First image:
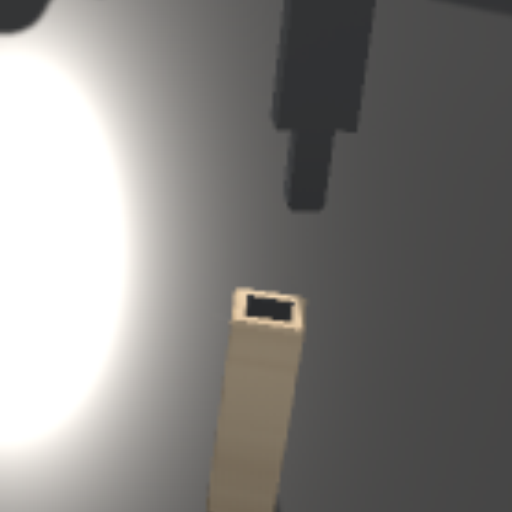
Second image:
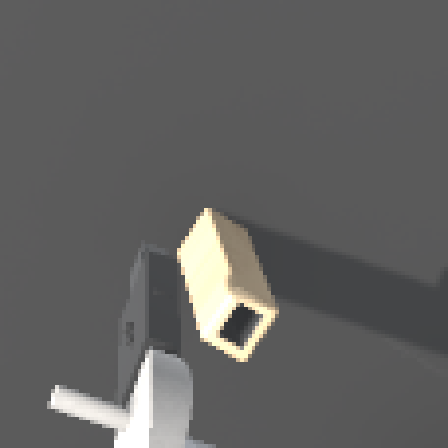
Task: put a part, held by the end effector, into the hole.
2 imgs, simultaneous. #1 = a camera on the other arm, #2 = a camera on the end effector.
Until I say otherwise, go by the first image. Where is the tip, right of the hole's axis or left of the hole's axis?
right
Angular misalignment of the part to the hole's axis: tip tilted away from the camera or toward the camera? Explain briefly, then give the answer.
If it were straight, the part would be seen about 56° from end-on
It's seen about 61° from end-on
Its rear end leans 61 - 56 = 5° away from the camera, so its tip points toward the camera
Answer: toward
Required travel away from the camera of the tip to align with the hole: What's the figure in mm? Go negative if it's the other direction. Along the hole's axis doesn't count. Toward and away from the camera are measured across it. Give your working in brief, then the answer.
The first image: tip at (302, 206), hole at (269, 308)
The second image: tip at (148, 259), hole at (240, 325)
Let g be the gap along the axis, d the offset away from the first image's camera, and s the offset to the right in the first image
s ≈ 1.8 mm
In the first image it looks 11.7 mm out along the axis: 0.79 g + 0.61 d = 11.7
In the second image it looks -10.2 mm out along the axis: 0.4 g - 0.73 d - 0.55 s = -10.2
Solving: g = 3.6 mm, d = 14.6 mm
Answer: -14.6
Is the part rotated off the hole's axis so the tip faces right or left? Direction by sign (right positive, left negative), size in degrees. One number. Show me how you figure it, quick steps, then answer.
Tip at (302, 206)
20 mm back along its center line: (324, 39)
If it were straight, that would be at (328, 47)
The difference has a component of 5.1 px left
At about 9.98 px/mm, that's 5.1 / 9.98 = 0.5 mm
Its rear end leans asin(0.5 / 20) = 1° that way, so its tip points right
Answer: 1
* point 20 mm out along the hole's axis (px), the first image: (294, 147)
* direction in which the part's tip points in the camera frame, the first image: [0.02, 0.88, 0.47]
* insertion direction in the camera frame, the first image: [0.02, 0.83, 0.55]
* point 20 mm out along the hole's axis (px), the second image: (265, 399)
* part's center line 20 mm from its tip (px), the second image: (148, 324)
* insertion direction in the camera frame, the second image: [-0.09, -0.23, 0.97]
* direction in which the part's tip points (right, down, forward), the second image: [0.00, -0.20, 0.98]
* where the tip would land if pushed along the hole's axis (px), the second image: (145, 248)
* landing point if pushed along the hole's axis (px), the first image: (298, 233)
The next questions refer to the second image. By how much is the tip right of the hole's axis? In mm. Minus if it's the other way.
-7.9
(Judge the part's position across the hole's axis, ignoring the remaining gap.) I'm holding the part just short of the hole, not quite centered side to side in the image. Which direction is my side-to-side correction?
Rightward.
